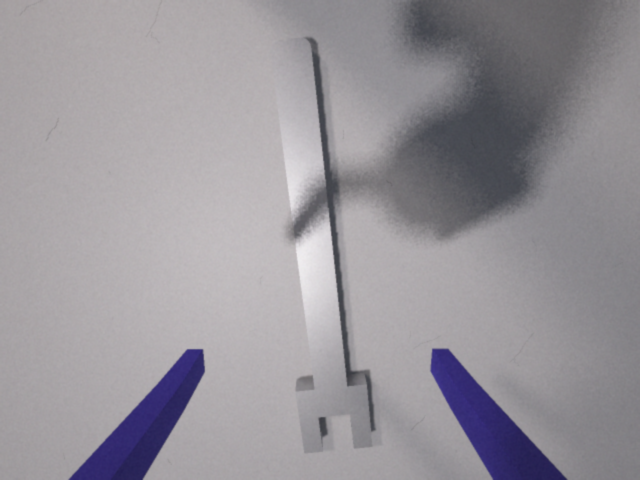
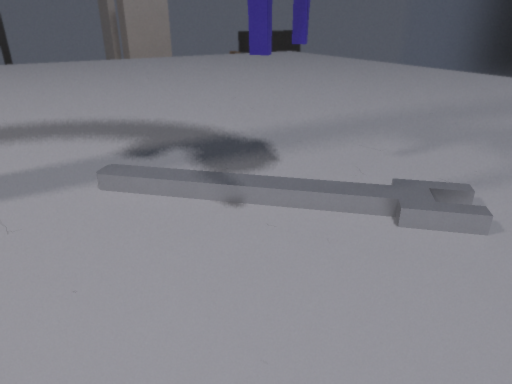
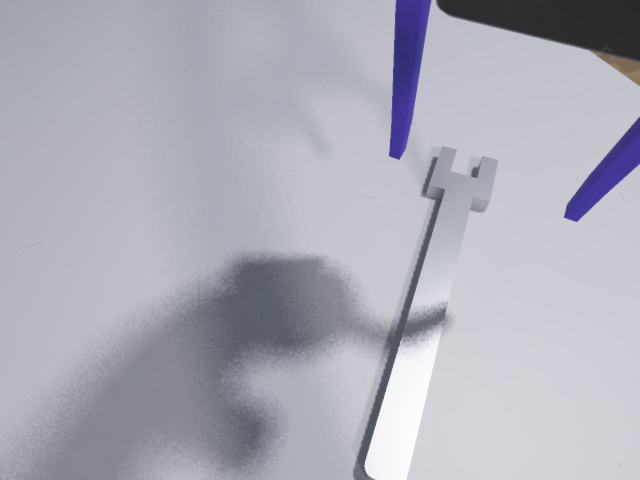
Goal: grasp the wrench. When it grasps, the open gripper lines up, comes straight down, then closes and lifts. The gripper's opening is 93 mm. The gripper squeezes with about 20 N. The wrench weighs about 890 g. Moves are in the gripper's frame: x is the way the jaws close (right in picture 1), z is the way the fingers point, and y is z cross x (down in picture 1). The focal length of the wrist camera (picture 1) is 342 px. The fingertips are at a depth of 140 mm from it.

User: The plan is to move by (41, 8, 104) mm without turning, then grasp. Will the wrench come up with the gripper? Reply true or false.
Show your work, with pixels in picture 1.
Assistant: Open fingertips: (310, 286) and (441, 286)
Their height above the table: 6 mm
Way in: a finger hits the wrench at (310, 298).
Answer: false

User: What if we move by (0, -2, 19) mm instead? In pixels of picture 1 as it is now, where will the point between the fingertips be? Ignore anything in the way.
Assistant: (318, 333)
